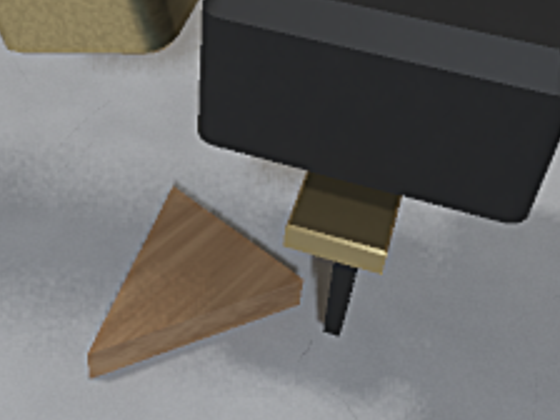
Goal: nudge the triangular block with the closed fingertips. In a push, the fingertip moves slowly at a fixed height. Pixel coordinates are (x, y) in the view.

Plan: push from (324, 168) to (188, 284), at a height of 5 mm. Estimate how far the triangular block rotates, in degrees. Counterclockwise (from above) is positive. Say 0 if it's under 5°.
0
